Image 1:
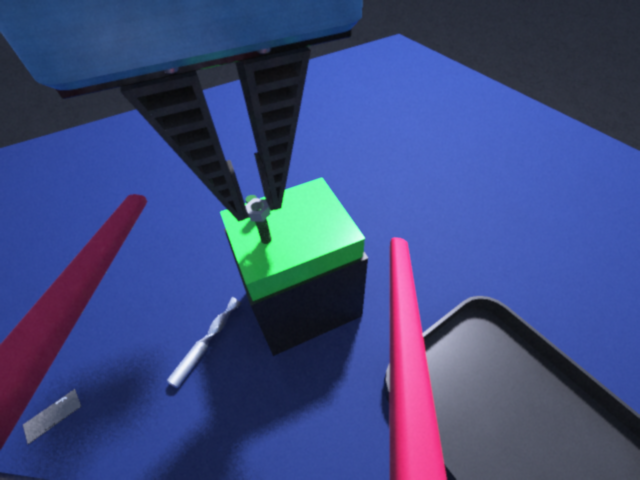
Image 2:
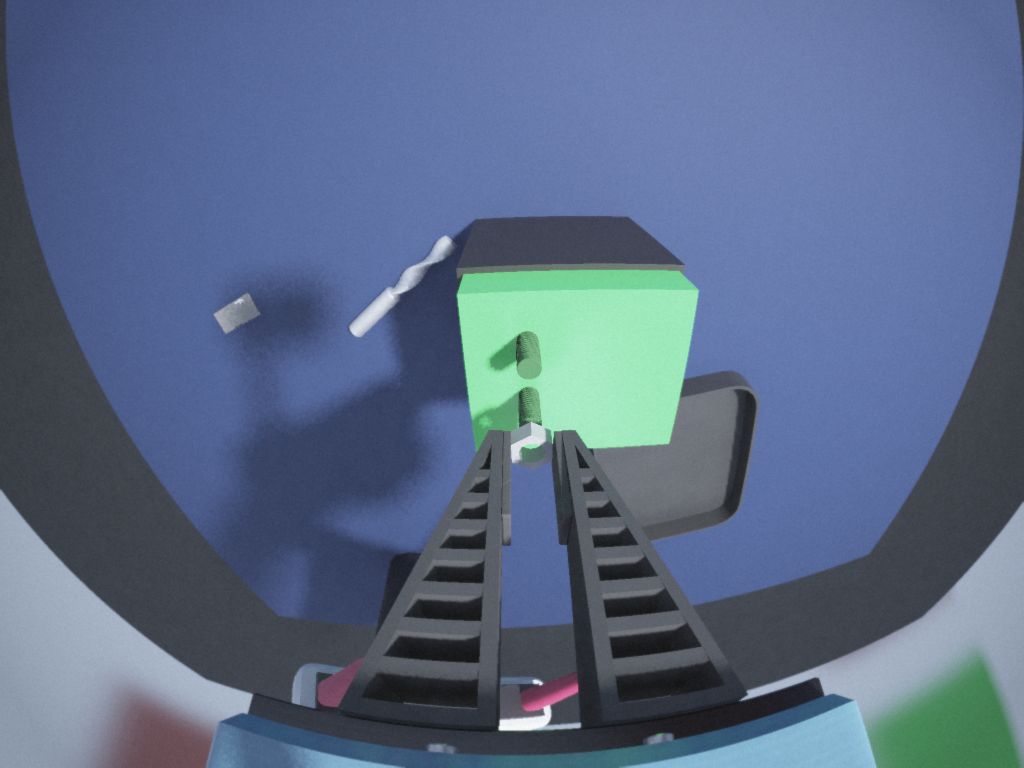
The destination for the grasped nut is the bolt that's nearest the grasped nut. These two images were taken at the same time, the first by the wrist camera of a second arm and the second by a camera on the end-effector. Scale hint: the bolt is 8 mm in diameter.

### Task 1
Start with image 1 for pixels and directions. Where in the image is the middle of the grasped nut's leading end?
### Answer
(259, 214)
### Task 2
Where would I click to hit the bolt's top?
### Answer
(261, 220)
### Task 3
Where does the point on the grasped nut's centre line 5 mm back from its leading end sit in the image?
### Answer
(257, 208)
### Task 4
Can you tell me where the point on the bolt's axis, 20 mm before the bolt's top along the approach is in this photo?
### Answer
(254, 197)
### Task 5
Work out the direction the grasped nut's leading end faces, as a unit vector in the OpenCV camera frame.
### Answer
[0.05, 0.63, 0.77]
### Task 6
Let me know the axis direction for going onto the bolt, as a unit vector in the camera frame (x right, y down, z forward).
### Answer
[0.05, 0.63, 0.77]
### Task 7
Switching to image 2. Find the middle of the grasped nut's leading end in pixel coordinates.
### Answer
(531, 438)
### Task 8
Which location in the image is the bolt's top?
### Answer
(530, 427)
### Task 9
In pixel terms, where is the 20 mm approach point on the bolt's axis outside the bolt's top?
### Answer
(532, 469)
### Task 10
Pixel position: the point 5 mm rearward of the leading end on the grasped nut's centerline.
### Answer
(531, 449)
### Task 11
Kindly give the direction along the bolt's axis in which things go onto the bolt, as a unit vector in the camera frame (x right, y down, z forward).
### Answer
[0.00, -0.55, 0.83]
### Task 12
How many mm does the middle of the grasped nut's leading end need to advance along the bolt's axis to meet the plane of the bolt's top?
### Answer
6.1 mm
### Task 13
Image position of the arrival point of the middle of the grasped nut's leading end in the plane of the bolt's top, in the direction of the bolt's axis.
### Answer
(530, 427)
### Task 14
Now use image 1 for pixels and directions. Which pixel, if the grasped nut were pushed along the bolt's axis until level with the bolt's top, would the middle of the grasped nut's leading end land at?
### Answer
(261, 220)
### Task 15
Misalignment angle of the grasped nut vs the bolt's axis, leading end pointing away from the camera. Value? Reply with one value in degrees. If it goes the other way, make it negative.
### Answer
0
